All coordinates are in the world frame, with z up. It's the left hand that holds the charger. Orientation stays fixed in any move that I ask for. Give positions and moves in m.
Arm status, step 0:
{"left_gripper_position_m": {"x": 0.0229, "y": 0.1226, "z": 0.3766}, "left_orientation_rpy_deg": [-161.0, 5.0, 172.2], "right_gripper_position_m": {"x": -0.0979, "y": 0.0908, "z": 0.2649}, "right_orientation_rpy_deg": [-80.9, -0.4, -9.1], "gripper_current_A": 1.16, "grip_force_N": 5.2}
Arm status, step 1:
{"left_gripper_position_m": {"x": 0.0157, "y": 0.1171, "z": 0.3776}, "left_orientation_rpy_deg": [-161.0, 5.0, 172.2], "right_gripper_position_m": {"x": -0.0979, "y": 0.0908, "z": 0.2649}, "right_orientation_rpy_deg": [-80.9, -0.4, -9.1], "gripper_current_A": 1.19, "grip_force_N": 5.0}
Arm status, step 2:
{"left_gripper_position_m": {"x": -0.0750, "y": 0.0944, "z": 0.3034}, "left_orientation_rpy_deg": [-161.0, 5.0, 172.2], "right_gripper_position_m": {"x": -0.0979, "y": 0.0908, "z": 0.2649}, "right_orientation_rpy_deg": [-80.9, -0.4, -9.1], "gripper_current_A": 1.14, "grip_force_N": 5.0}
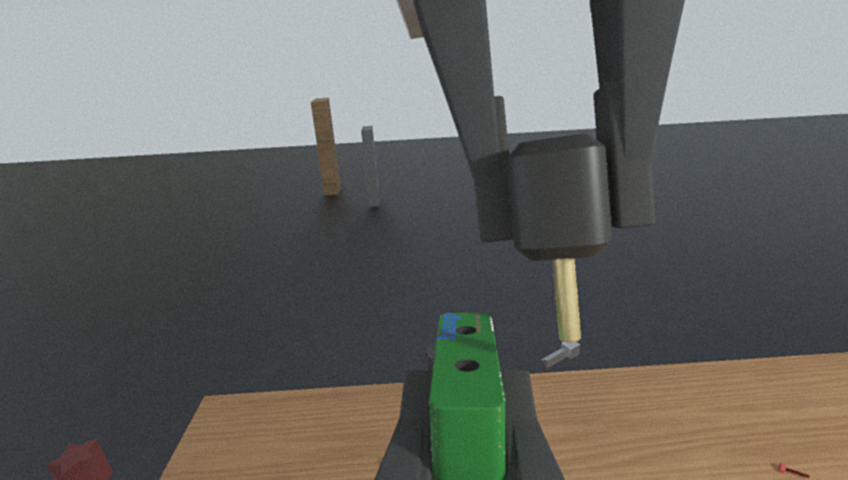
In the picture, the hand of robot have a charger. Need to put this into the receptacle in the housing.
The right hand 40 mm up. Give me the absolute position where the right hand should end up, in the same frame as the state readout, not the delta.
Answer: {"x": -0.0979, "y": 0.0908, "z": 0.3049}
